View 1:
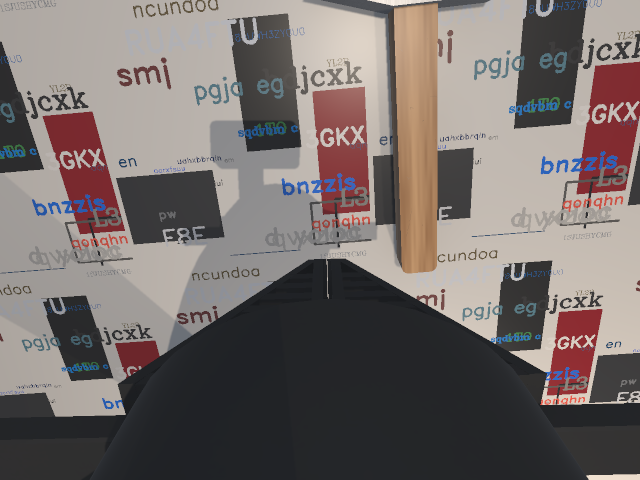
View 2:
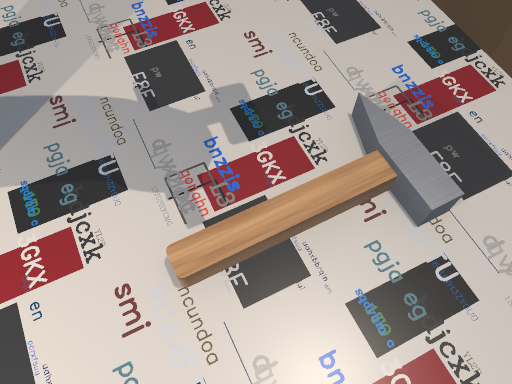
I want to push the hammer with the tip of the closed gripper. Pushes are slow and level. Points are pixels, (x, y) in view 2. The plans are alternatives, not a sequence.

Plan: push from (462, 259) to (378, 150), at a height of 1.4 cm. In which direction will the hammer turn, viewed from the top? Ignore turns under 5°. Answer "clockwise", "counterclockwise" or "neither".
neither

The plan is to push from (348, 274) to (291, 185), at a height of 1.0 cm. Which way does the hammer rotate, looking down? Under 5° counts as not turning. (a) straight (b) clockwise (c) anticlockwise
b

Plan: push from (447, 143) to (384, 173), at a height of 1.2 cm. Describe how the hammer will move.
It slides along with almost no turn.

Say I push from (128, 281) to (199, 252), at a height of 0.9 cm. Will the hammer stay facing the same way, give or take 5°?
Yes

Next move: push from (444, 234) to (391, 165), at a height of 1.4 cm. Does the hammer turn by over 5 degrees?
No.

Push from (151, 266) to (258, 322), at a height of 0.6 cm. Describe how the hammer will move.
It slides, and turns counterclockwise by about 20° (seen from above).
